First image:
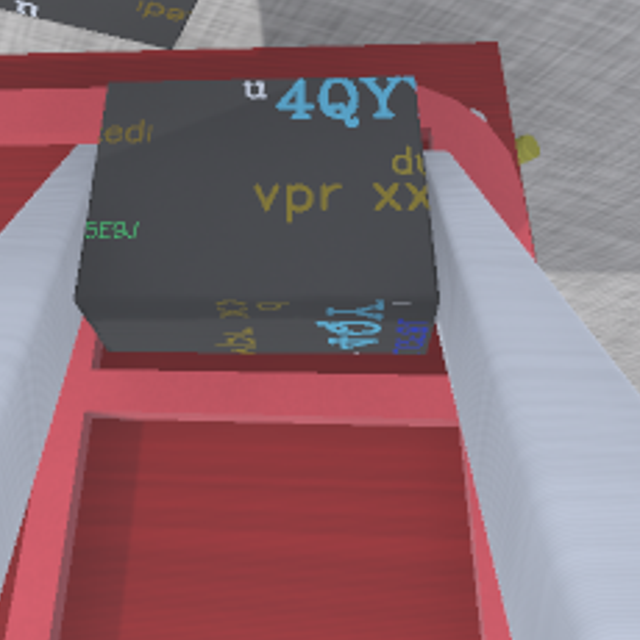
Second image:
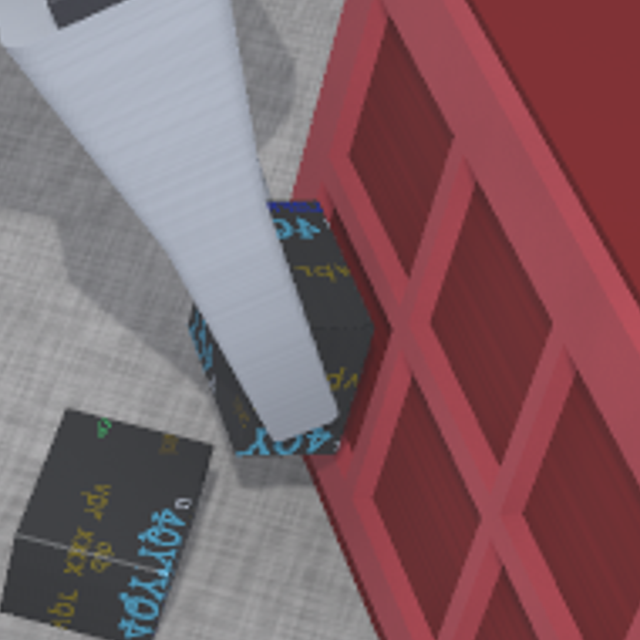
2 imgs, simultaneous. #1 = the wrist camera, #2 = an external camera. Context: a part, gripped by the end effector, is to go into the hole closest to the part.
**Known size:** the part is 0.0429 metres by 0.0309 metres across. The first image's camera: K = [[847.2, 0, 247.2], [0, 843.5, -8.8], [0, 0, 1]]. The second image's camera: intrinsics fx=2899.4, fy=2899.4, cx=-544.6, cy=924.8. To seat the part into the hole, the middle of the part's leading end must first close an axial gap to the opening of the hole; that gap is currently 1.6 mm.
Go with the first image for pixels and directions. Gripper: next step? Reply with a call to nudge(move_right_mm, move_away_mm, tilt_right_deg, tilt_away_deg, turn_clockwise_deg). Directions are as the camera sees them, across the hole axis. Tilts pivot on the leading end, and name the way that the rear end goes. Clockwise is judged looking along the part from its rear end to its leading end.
nudge(1.1, 1.2, -1, 0, 1)
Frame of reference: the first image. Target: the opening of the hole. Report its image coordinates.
[273, 239]
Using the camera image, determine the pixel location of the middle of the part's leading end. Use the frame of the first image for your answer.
[266, 244]
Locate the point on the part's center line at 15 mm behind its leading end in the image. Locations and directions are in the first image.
[259, 198]
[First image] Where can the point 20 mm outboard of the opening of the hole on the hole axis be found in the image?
[260, 177]
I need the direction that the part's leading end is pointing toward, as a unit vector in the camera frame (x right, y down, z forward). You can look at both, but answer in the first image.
[0.08, 0.64, 0.77]
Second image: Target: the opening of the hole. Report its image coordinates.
[333, 329]
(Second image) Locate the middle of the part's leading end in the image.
[328, 326]
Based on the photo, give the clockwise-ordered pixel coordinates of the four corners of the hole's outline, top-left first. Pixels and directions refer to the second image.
[322, 178], [392, 329], [344, 481], [279, 329]
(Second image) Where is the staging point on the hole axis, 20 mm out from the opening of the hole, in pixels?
[236, 332]
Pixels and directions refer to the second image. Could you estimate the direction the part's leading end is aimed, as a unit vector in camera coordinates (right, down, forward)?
[1.00, -0.03, 0.05]
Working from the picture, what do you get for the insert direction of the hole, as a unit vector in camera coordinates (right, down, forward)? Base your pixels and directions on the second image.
[1.00, -0.05, 0.06]
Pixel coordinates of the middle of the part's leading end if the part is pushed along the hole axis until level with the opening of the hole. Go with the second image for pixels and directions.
[336, 325]
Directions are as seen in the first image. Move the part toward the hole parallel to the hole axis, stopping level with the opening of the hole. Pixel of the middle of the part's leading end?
[267, 248]
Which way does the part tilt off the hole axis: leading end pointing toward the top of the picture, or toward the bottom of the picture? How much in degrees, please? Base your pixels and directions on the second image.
1° down
